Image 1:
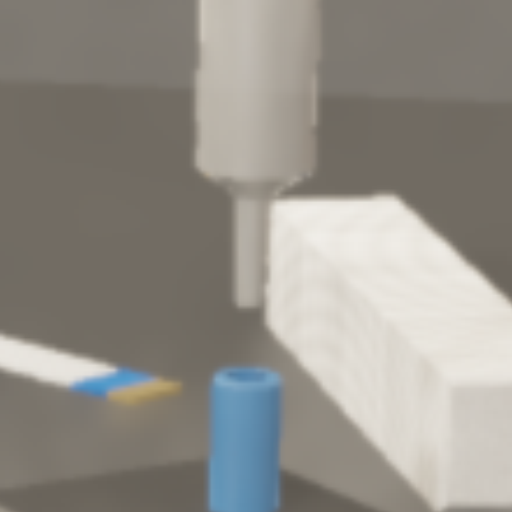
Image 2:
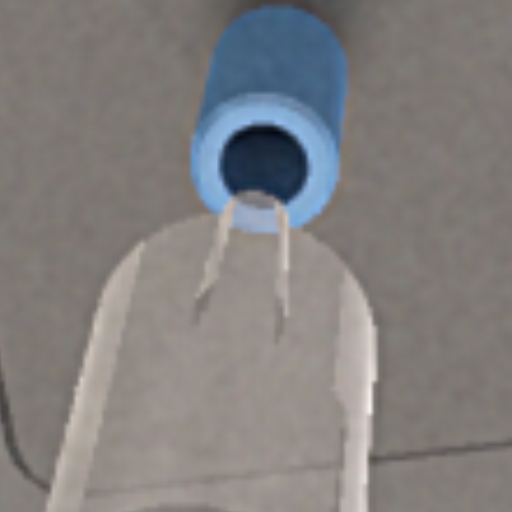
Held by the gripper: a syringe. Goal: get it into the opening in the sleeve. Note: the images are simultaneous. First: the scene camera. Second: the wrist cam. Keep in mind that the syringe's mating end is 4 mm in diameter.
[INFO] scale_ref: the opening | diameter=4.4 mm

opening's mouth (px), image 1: [247, 376]
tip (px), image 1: [250, 303]
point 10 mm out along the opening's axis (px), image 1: [251, 282]
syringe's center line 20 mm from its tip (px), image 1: [256, 113]
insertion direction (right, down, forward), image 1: [-0.01, 0.95, 0.30]
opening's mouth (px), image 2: [263, 166]
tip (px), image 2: [254, 223]
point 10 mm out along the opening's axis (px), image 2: [251, 241]
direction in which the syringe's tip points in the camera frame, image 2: [-0.01, -0.48, 0.88]
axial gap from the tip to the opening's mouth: 8 mm
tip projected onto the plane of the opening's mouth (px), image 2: [263, 166]
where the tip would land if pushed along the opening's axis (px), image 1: [247, 376]

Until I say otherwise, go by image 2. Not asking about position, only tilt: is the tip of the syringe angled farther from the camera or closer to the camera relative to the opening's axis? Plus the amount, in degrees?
0°

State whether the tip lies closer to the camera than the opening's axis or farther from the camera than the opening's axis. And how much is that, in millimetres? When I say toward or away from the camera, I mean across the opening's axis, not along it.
0 mm

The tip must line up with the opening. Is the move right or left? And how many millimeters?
0 mm

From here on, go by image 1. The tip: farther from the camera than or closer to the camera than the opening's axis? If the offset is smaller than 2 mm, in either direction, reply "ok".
ok
